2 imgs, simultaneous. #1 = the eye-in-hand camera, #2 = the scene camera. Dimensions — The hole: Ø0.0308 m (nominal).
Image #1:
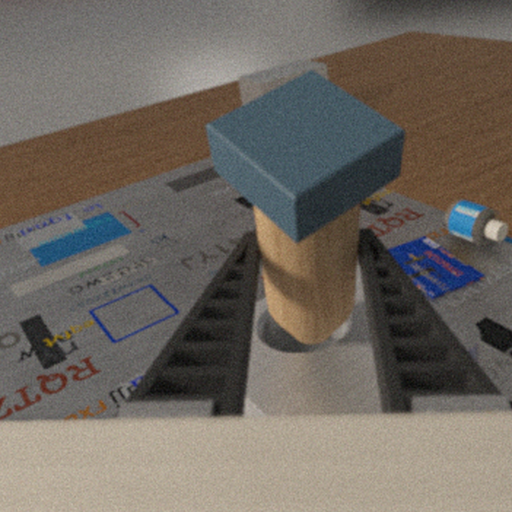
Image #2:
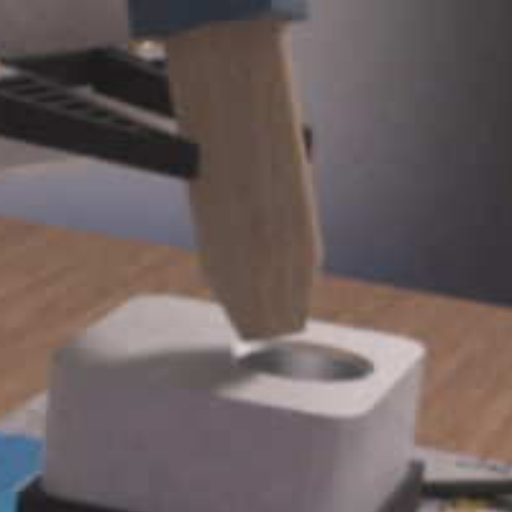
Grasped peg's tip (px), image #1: (312,325)
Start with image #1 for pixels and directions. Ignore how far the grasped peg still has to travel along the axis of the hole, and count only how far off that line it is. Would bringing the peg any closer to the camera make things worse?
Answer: Yes
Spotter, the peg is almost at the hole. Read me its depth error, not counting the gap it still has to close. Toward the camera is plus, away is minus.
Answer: +7.6 mm
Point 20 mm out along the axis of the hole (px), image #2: (312,276)
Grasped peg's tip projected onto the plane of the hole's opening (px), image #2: (272,352)
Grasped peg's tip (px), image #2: (273,337)
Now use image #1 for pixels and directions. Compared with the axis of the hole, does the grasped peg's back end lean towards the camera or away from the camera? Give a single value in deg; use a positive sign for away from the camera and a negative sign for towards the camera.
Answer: -21
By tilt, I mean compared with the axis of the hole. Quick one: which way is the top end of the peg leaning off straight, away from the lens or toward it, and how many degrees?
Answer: Toward the lens, 21°
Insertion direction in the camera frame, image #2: [-0.11, 0.92, 0.38]
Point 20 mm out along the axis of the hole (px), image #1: (297,275)
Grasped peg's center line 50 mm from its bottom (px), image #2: (238,123)
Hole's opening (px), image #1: (303,322)
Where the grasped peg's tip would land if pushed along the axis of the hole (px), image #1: (313,333)
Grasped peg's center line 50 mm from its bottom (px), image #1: (308,230)
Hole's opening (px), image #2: (302,360)
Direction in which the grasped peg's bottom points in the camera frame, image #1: [0.04, 0.64, 0.77]
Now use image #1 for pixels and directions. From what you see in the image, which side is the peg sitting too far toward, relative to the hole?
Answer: The right
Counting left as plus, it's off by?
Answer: -2.7 mm
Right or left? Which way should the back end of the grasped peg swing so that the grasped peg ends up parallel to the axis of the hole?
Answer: Left
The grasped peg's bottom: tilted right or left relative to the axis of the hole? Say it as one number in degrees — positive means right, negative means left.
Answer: -3
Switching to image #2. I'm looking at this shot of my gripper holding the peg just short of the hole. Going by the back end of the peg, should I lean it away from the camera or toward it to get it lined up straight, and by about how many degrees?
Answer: Toward the camera, 14°
